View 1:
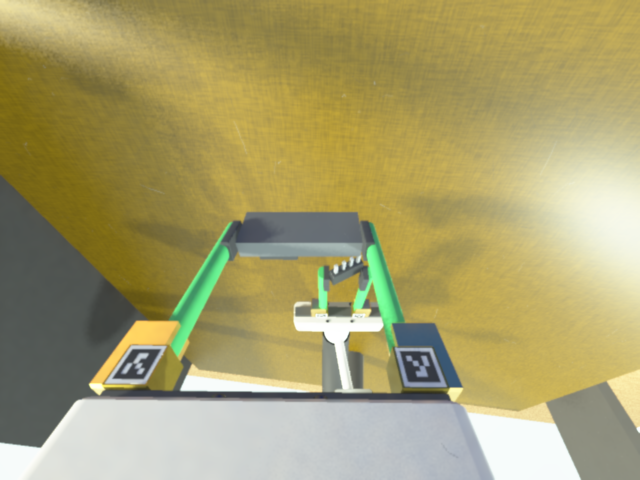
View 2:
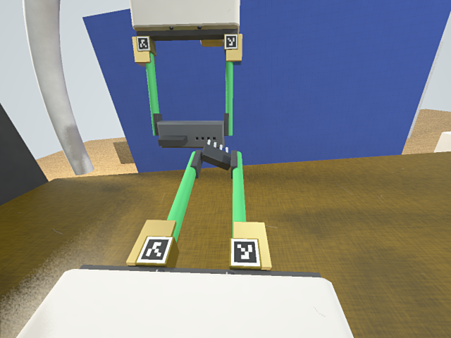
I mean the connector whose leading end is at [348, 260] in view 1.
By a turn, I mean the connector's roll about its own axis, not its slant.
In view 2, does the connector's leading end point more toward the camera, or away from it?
Away
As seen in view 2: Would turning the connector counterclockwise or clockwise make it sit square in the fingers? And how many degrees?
Counterclockwise, 27°
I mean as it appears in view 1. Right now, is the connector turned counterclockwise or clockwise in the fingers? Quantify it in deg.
Counterclockwise, 27°
